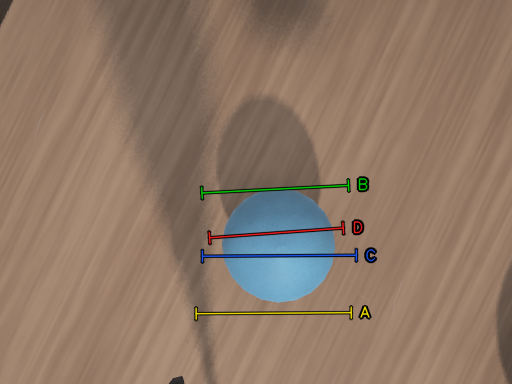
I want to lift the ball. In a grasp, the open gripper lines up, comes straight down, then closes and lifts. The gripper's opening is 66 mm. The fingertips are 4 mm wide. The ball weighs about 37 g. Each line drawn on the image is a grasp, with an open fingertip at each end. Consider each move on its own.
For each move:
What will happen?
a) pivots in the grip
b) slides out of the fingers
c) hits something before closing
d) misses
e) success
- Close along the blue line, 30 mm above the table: e
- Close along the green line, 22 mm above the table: b
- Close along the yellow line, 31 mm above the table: d
